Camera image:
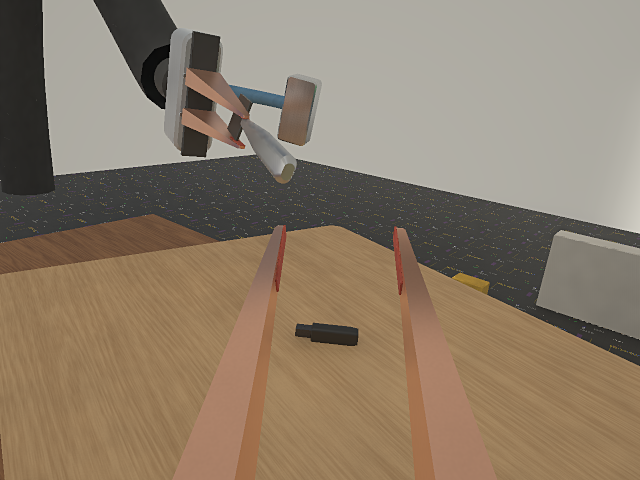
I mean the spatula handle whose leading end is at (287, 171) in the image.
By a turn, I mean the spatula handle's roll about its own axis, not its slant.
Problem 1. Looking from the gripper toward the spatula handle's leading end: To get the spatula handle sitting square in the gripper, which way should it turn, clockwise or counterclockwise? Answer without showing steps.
Clockwise
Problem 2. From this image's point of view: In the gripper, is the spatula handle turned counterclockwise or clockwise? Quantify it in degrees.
Clockwise, 13 deg
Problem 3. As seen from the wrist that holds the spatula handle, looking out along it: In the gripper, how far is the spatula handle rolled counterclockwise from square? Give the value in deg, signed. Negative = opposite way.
13
